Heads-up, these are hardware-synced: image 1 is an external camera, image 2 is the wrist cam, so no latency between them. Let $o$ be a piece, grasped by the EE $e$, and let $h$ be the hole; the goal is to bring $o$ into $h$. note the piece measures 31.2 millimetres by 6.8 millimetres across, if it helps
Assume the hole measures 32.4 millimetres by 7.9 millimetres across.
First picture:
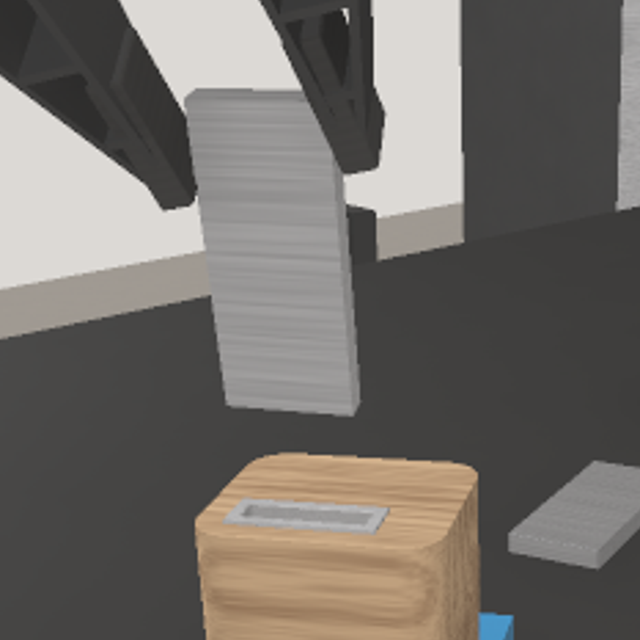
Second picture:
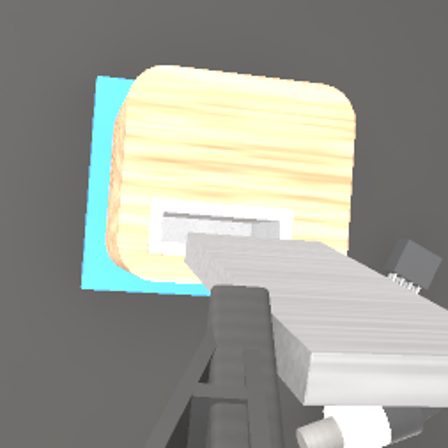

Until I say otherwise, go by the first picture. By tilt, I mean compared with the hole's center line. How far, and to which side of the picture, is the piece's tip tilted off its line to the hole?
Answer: 2° to the right
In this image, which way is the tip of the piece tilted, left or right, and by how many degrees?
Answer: Right, 2 degrees
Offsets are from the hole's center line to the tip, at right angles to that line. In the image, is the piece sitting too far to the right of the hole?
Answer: No
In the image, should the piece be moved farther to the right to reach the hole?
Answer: Yes
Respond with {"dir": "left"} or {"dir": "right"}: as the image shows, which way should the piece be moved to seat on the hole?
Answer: {"dir": "right"}
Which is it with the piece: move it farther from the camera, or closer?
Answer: Move it farther from the camera, 4.6 mm.
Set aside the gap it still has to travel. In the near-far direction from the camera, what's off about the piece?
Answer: It's too near the camera.
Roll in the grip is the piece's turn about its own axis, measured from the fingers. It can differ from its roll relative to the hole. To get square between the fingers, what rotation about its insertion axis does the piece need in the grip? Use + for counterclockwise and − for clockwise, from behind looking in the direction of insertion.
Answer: 2°
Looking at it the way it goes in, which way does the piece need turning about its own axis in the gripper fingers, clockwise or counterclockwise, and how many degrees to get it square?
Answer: 2° counterclockwise
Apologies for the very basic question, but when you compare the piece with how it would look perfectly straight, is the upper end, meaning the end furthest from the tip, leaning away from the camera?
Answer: No
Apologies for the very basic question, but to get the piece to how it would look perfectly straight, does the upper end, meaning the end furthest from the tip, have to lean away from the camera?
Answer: Yes
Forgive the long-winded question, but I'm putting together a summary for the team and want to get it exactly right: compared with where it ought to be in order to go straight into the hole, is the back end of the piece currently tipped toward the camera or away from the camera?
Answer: Toward
